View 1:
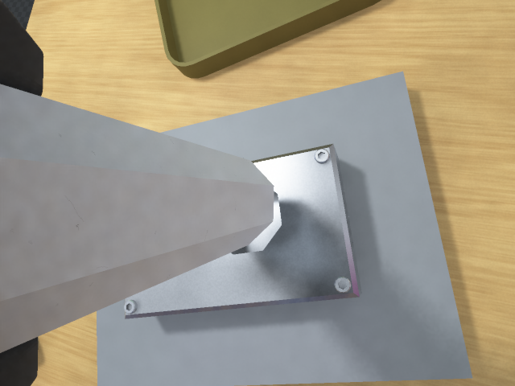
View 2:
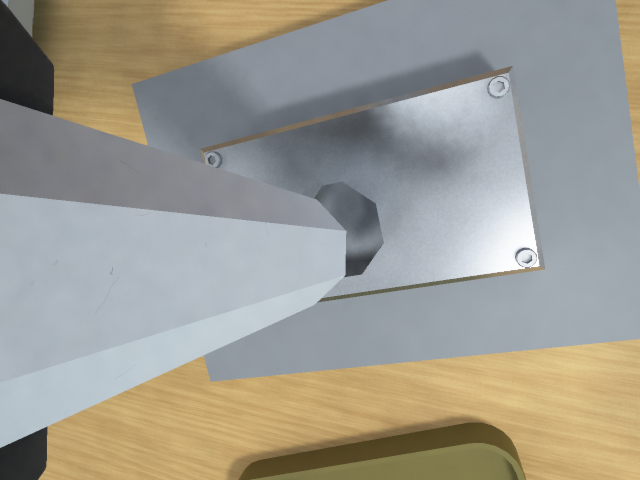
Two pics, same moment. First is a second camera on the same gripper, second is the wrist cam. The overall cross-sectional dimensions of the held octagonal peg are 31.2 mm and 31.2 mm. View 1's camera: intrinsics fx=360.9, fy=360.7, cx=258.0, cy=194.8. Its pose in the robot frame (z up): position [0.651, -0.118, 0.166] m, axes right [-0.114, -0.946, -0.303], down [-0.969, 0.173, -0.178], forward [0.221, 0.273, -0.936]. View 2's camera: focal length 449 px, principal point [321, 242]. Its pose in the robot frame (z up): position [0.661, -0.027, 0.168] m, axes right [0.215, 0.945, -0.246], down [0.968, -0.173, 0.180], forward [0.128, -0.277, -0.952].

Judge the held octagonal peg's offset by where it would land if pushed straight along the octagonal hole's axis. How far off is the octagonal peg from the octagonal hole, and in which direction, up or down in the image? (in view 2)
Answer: 2.0 mm down
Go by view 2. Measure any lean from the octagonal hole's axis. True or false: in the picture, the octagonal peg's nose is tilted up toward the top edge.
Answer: False
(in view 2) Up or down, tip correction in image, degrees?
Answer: Up 10.2°
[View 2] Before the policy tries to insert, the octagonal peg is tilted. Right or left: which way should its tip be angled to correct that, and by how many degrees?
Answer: Left, 2.2 degrees
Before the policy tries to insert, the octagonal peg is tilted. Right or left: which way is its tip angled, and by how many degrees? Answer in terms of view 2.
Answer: Right, 2.2 degrees
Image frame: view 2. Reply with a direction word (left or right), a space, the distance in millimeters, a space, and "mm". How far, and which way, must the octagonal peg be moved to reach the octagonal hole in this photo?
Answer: right 5.5 mm
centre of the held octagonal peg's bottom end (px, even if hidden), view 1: [234, 202]
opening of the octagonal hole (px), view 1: [243, 215]
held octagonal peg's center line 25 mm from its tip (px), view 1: [206, 203]
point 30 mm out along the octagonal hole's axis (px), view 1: [216, 205]
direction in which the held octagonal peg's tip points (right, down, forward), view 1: [0.28, 0.00, 0.96]
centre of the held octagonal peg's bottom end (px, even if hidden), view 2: [296, 251]
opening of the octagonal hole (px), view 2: [333, 232]
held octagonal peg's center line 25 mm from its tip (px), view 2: [263, 253]
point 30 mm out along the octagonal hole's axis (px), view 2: [310, 248]
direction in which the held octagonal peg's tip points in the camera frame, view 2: [0.28, 0.00, 0.96]
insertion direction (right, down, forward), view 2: [0.25, -0.18, 0.95]
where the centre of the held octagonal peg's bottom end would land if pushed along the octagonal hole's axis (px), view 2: [318, 236]
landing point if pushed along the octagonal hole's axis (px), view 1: [255, 211]
